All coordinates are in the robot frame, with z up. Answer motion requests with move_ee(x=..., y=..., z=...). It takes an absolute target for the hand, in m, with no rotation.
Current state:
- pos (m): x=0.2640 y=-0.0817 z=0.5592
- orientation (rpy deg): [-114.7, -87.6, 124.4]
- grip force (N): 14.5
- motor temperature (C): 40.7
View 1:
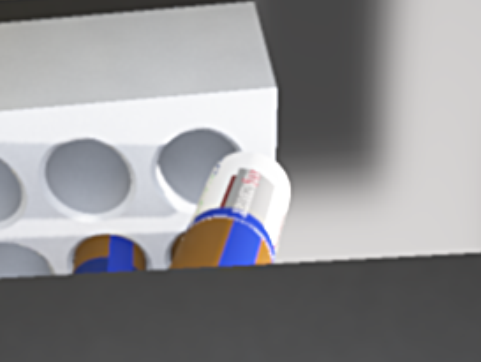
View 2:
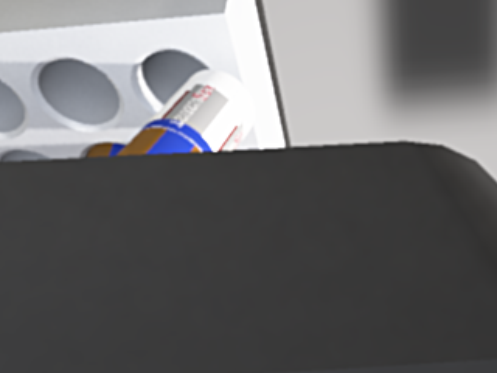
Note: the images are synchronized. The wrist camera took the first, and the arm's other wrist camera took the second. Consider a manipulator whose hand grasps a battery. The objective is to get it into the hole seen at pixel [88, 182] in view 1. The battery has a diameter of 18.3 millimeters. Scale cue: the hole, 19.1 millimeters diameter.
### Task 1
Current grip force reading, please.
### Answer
14.5 N
